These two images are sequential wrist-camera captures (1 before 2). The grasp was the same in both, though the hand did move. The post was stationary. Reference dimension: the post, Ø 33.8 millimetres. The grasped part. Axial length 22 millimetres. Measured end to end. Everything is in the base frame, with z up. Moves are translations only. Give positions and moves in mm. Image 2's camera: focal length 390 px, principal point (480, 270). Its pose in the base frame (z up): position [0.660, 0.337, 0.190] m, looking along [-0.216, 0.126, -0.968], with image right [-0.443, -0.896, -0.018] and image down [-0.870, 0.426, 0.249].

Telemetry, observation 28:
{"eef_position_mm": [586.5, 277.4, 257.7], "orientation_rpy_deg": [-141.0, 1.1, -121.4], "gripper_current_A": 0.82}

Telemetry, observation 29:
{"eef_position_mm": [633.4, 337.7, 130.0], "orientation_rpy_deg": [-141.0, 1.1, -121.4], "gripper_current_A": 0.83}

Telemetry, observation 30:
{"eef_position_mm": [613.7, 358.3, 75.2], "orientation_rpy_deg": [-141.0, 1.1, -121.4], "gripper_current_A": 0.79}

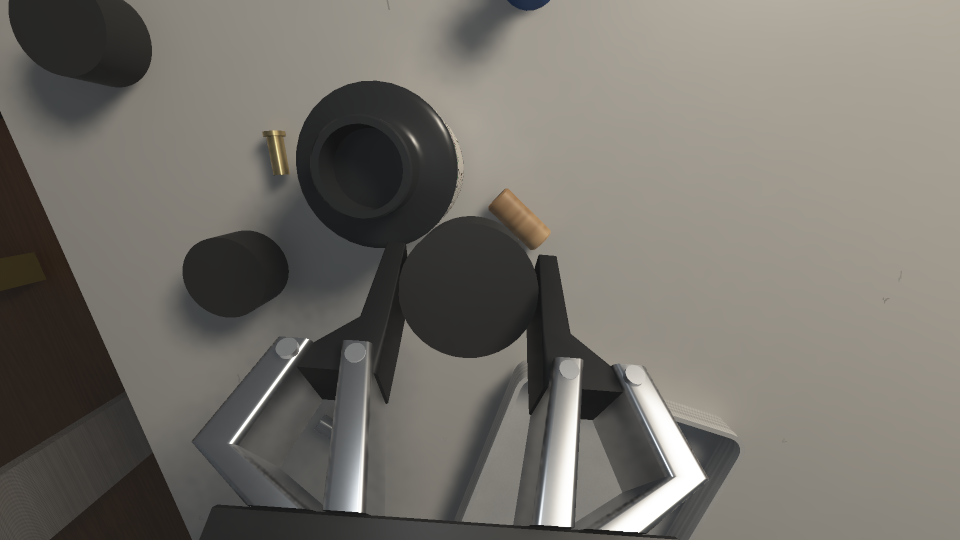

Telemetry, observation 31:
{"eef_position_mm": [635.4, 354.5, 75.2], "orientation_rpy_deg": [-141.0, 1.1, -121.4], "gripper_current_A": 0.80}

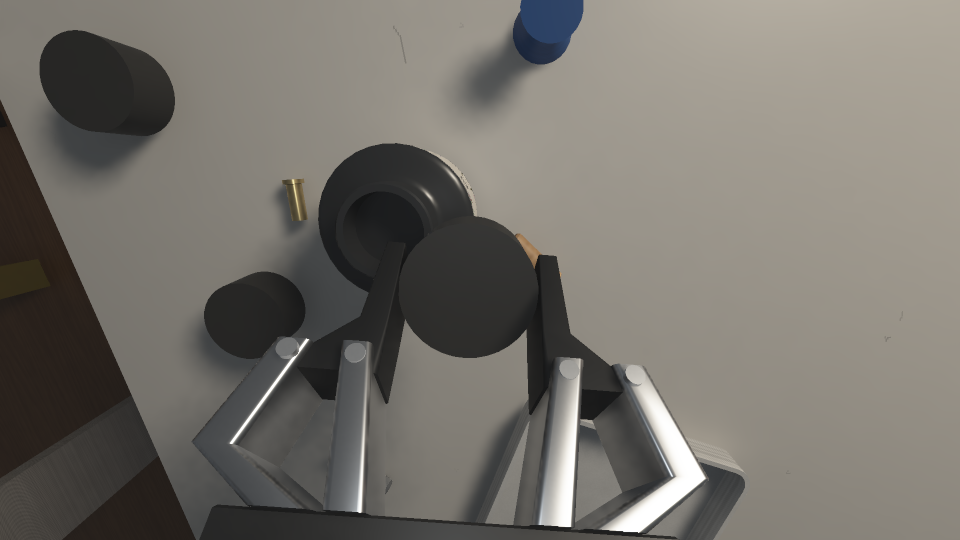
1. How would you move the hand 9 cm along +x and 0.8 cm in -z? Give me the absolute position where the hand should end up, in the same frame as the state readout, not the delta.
[725.4, 354.5, 67.2]
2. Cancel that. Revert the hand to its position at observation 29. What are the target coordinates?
[633.4, 337.7, 130.0]
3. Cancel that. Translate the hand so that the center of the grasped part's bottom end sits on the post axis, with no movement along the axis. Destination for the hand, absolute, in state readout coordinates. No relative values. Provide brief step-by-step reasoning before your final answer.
Now at [635.4, 354.5, 75.2]
Move by [24.2, 21.4, 0.0]
x: 635.4 + 24.2 = 659.6
y: 354.5 + 21.4 = 375.9
z: 75.2 + 0.0 = 75.2
Answer: [659.6, 375.9, 75.2]
